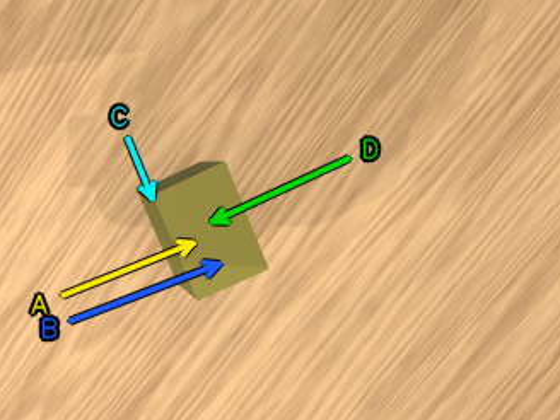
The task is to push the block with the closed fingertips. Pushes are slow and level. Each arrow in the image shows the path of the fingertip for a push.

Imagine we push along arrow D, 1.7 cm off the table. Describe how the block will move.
It slides along with almost no turn.
